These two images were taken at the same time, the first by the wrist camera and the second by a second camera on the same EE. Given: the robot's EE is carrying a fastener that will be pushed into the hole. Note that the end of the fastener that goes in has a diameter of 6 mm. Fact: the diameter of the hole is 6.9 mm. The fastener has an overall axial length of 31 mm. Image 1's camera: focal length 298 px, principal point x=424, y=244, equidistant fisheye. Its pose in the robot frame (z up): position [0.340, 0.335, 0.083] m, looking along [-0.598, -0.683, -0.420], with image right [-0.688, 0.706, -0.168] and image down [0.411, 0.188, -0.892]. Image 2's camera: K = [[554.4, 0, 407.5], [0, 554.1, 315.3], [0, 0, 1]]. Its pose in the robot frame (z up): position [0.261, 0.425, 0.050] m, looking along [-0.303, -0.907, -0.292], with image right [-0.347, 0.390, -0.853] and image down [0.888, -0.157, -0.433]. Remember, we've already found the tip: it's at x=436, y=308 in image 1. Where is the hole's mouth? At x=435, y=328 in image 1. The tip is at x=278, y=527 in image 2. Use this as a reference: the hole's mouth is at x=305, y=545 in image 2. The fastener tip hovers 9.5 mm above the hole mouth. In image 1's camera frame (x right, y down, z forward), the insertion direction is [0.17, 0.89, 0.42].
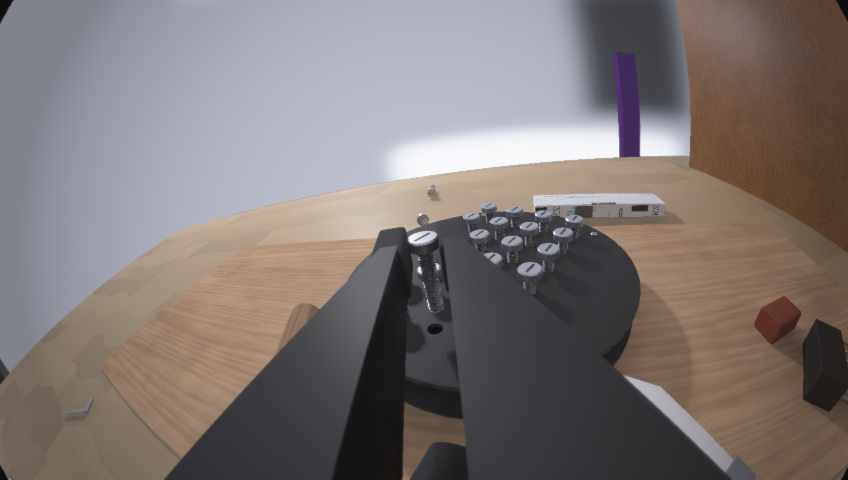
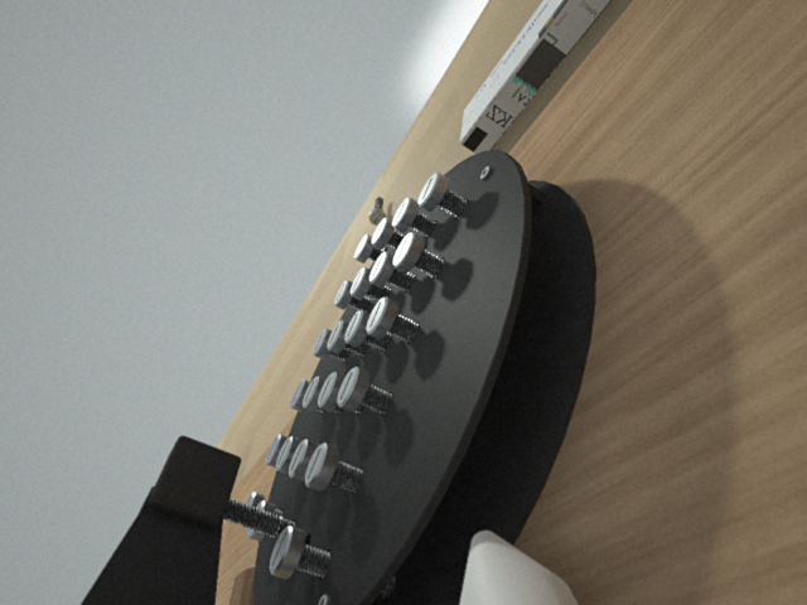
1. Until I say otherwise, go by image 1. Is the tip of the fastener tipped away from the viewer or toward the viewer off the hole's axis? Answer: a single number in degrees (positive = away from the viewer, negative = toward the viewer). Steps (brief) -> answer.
Tip at x=436, y=308
30 mm back along its center line: x=422, y=239
If it were straight, that would be at x=423, y=239
The difference has a component of 0.8 px away from the viewer
At about 1.17 px/mm, that's 0.8 / 1.17 = 0.7 mm
Its rear end leans asin(0.7 / 30) = 1° that way, so its tip points toward the viewer
=> -1
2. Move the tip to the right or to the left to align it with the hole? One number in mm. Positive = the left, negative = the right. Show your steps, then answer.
Tip at x=436, y=308, hole at x=435, y=328
Gap along the axis ≈ 9.5 mm
Pushed straight in, it lands at x=440, y=326
Its miss has a component of 5.4 px to the right
Scale that way ≈ 2.44 px/mm
Offset = 5.4 / 2.44 = 2.2 mm
=> +2.2
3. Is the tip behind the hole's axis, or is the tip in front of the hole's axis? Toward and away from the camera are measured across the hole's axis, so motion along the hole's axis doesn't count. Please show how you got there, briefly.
Image 1: tip at x=436, y=308, hole at x=435, y=328
Image 2: tip at x=278, y=527, hole at x=305, y=545
Let g be the gap along the axis, d the offset away from image 1's camera, and s the offset to the right in image 1
s ≈ 2.2 mm
In image 1 it looks 7.7 mm out along the axis: 0.75 g + 0.66 d - 0.01 s = 7.7
In image 2 it looks -2.1 mm across the axis (down is positive): -0.74 d - 0.67 s = -2.1
Solving: g = 9.6 mm, d = 0.8 mm
=> Behind
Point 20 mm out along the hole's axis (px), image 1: x=427, y=289
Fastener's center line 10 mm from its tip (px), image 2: x=243, y=514
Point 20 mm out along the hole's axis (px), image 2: x=238, y=522
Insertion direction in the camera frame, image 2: [0.85, 0.43, 0.29]
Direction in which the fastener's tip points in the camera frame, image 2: [0.86, 0.44, 0.27]
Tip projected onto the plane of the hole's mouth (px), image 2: x=309, y=538
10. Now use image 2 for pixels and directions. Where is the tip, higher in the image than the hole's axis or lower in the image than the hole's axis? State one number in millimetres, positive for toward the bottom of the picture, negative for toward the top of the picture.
-2.1
